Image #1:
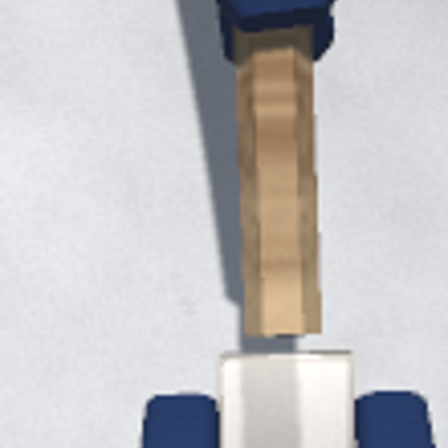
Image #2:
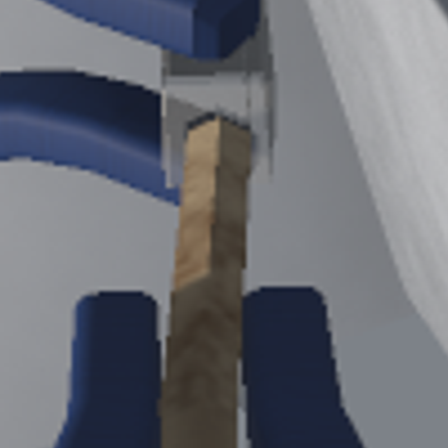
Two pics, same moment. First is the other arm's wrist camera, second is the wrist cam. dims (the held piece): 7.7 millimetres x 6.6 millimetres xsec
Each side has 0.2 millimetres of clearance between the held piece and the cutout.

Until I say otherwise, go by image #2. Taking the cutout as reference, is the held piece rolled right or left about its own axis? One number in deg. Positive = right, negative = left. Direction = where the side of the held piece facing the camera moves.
1.3

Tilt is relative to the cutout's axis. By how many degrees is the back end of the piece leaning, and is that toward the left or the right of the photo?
4.5°, toward the left.

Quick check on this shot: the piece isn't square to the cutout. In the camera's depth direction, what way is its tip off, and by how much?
Away from the camera, 1.7°

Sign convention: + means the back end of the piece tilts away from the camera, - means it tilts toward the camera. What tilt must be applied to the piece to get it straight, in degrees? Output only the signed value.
+1.7

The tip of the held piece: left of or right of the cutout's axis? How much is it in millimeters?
0.0 mm

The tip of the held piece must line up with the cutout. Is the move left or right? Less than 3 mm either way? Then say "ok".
ok
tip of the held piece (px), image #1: (283, 335)
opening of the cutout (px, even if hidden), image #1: (285, 356)
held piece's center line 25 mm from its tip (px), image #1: (274, 81)
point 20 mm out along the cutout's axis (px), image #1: (283, 156)
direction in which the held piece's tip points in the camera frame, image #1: [0.04, 1.00, 0.06]
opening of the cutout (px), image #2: (219, 138)
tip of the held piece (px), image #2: (219, 148)
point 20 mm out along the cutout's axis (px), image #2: (226, 256)
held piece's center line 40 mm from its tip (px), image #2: (199, 406)
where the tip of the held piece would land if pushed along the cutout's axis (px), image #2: (218, 137)
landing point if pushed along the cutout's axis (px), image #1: (284, 356)
